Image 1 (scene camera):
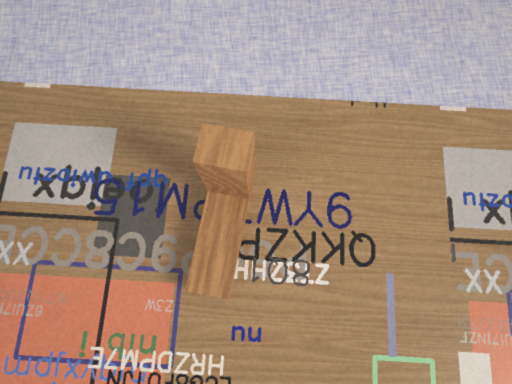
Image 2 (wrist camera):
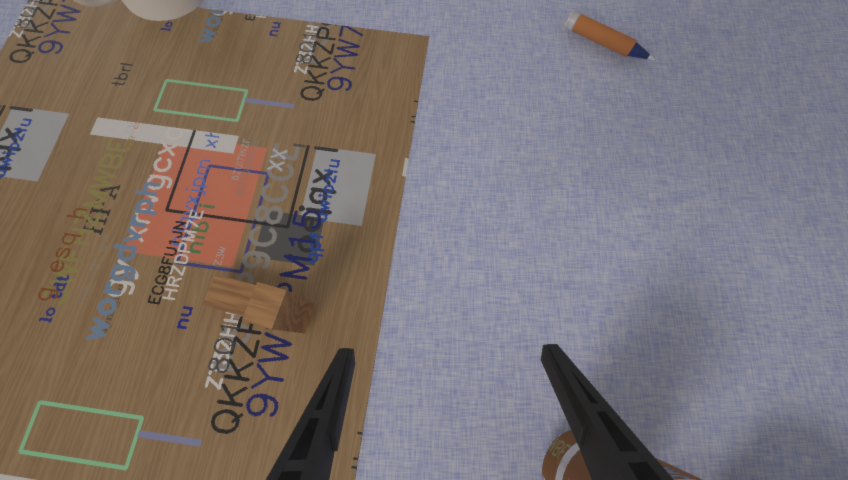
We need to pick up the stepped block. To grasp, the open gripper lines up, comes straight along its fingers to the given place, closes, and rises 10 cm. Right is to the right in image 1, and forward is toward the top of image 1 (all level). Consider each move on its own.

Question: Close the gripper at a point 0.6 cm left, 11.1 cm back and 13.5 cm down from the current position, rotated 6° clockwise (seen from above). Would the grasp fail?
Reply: Yes.

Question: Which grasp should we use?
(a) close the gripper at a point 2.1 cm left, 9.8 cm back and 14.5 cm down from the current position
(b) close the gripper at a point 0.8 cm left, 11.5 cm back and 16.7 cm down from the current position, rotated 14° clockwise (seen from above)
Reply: (a)

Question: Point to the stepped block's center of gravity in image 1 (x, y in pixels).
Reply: (224, 201)

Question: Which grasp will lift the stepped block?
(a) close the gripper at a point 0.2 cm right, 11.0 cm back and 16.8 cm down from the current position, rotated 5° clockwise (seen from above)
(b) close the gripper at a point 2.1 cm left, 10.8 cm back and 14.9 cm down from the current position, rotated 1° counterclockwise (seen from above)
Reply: (b)

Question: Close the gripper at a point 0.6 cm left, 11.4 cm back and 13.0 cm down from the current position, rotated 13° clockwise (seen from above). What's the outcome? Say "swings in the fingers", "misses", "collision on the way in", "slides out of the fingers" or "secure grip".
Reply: slides out of the fingers

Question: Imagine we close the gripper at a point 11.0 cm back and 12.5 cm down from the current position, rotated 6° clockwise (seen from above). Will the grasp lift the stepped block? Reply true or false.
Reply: false

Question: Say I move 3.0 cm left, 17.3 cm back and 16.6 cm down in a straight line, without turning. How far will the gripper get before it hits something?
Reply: About 18.2 cm

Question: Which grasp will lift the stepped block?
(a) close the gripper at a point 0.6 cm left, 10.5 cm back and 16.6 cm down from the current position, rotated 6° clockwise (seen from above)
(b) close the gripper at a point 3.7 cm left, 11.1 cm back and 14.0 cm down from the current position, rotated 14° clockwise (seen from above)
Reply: (b)
